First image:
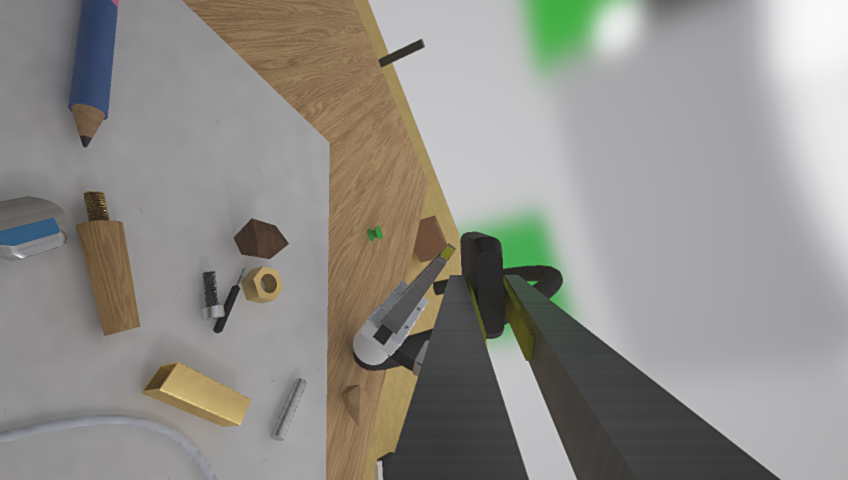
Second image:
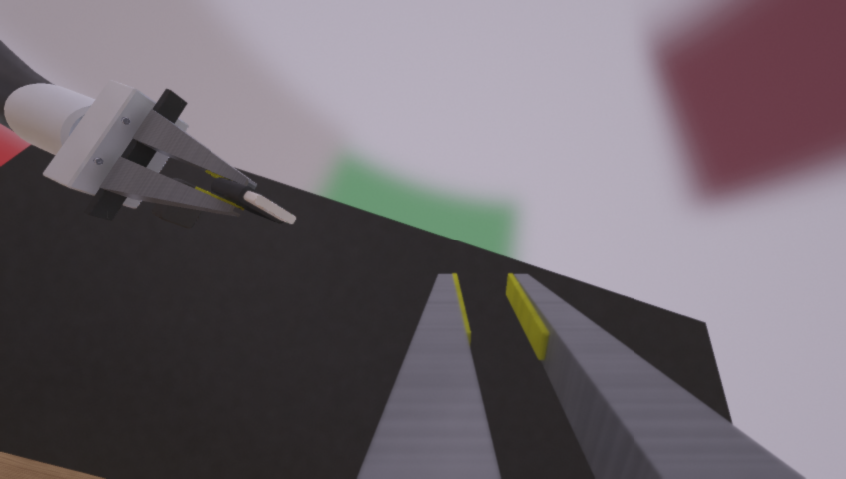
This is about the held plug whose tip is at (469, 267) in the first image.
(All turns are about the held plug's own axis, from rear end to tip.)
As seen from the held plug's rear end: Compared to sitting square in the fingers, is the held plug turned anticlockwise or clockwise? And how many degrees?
anticlockwise, 3 deg
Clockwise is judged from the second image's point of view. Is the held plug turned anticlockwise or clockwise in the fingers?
clockwise
